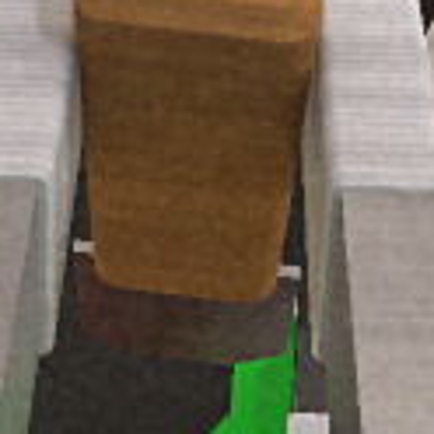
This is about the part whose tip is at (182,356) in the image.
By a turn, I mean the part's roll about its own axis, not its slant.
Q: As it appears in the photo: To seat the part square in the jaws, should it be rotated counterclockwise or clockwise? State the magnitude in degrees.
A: 5° counterclockwise
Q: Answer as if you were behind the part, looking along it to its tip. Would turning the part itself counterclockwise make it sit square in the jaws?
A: Yes
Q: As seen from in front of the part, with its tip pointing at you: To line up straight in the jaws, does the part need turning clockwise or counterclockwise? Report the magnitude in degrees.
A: 5° clockwise
